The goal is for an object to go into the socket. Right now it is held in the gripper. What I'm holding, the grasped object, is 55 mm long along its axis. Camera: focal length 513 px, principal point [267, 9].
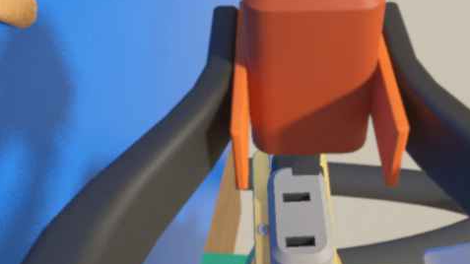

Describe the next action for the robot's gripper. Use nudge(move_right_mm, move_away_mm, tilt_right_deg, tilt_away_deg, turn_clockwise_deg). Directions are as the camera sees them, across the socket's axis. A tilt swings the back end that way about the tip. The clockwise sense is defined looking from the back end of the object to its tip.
nudge(-1.0, -2.2, 0, 0, -2)
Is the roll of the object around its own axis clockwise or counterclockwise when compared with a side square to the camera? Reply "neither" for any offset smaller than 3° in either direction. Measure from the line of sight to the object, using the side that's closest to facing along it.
Counterclockwise
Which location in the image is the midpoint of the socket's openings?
[298, 218]
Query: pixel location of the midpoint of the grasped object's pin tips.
[303, 150]
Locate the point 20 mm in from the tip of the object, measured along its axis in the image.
[305, 91]
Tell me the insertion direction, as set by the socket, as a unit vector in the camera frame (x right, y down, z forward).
[0.03, 0.80, 0.60]
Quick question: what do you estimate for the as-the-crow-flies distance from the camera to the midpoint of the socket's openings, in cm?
14.7 cm
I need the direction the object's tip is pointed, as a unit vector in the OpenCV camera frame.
[0.03, 0.80, 0.60]
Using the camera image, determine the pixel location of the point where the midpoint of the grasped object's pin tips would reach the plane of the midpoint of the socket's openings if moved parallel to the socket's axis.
[302, 211]
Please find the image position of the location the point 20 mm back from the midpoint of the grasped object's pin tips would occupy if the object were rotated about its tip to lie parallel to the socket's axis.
[305, 91]
